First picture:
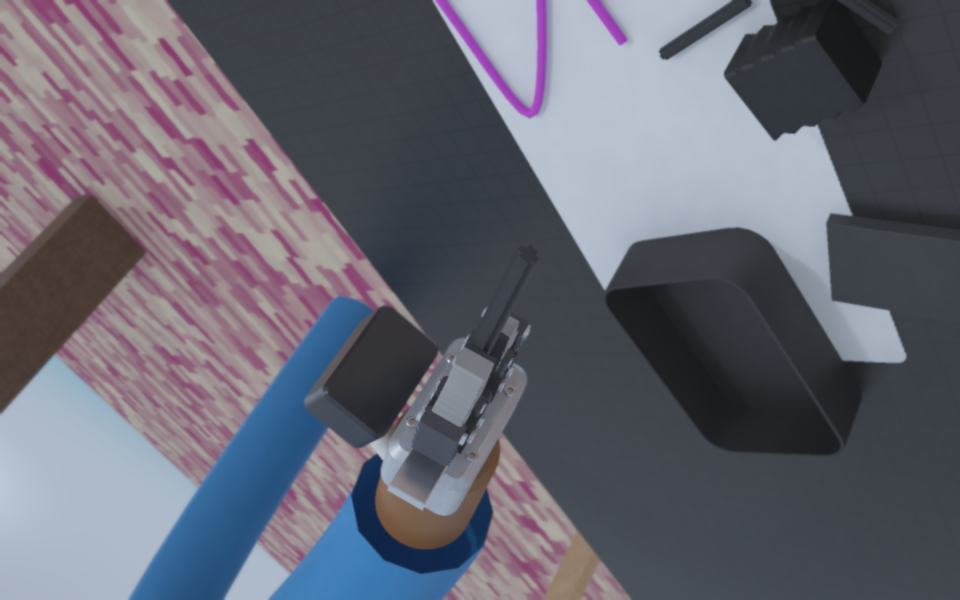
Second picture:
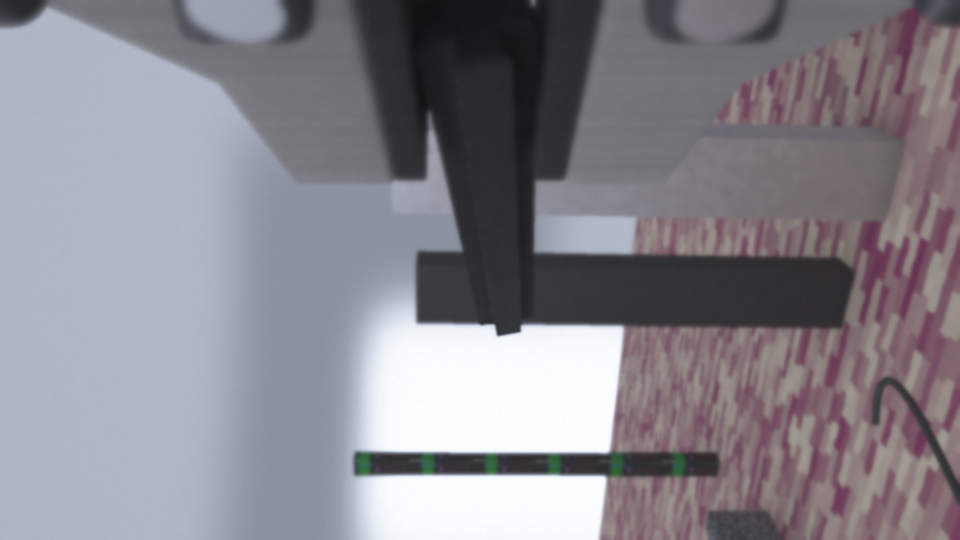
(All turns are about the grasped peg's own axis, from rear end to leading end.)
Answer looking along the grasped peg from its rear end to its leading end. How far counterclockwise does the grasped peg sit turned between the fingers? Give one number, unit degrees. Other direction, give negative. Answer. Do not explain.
10
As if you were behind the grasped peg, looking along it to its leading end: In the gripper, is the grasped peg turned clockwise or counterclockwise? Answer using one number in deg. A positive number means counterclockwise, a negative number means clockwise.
10
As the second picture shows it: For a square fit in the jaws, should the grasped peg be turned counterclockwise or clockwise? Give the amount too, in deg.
Clockwise, 10°
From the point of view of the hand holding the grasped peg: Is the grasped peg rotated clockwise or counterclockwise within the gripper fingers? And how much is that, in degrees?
Counterclockwise, 10°
